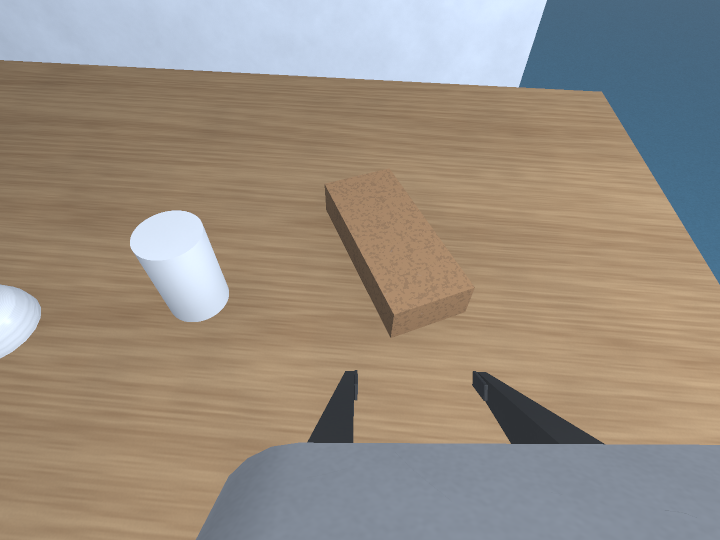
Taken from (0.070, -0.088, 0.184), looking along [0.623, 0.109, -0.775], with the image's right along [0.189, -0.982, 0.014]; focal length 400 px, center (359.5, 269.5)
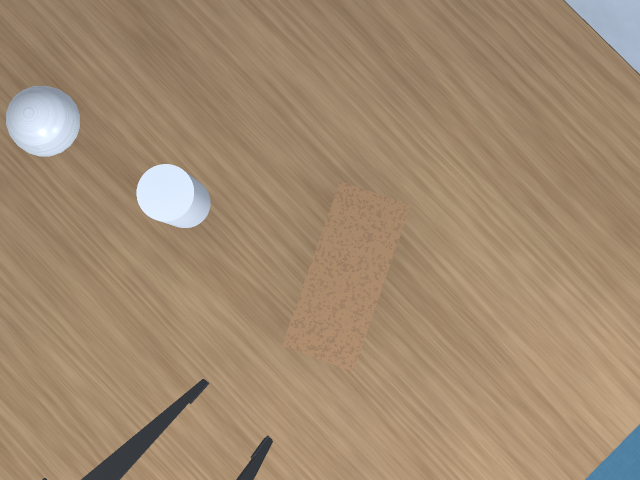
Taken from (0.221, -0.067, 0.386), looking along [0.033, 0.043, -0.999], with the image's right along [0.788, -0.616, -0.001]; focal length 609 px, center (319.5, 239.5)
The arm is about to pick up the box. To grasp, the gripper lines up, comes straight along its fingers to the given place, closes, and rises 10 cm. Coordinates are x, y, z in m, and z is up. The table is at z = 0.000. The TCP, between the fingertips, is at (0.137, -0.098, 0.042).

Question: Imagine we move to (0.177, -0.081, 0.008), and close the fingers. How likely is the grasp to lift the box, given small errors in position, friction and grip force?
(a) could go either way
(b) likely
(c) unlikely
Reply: c

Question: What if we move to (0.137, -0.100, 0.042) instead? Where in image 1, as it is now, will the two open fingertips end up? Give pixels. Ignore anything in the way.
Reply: (362, 378) and (477, 379)

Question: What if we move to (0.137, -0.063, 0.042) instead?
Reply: (267, 360) and (379, 361)

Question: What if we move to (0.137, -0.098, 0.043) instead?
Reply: (357, 376) and (472, 377)

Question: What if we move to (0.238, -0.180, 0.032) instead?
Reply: (545, 237) and (625, 238)

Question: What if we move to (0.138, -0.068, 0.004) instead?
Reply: (293, 398) and (387, 399)

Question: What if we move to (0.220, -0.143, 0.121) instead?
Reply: (538, 74) and (664, 76)

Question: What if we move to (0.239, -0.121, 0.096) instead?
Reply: (459, 110) and (560, 111)
